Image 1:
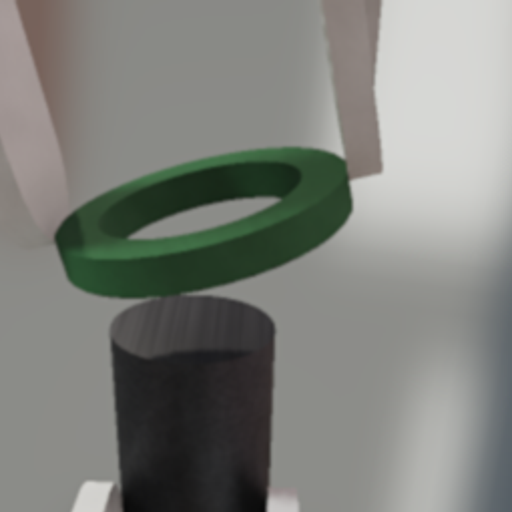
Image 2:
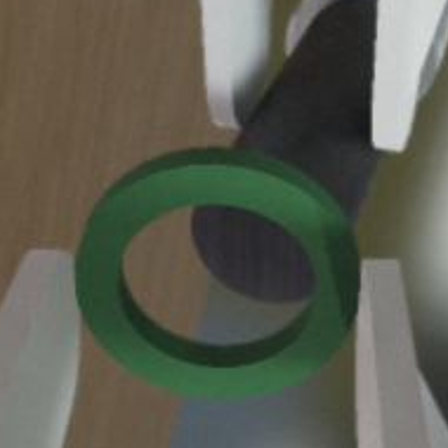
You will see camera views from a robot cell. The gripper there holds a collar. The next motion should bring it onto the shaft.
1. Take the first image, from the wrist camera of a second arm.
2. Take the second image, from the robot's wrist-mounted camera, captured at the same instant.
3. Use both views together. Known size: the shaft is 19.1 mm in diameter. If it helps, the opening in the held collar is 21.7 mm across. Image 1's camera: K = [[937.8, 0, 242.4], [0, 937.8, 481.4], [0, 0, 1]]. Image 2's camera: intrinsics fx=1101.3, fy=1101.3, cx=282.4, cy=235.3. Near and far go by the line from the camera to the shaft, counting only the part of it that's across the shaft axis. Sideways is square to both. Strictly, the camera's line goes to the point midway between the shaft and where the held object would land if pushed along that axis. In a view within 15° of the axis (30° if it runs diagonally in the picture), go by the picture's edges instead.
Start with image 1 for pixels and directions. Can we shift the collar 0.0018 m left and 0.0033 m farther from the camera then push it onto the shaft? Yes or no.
No. Swing the collar's back end 13 deg right, pivoting on its leading end. Then make that move, and slide it straight on.
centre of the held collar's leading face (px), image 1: (208, 235)
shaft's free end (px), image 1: (192, 326)
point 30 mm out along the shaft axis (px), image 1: (188, 43)
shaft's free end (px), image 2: (265, 238)
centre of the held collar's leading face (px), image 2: (220, 268)
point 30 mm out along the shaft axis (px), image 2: (184, 397)
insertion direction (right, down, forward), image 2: [0.25, -0.52, 0.81]
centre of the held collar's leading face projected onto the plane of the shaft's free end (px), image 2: (249, 214)
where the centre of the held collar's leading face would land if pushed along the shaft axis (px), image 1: (208, 338)
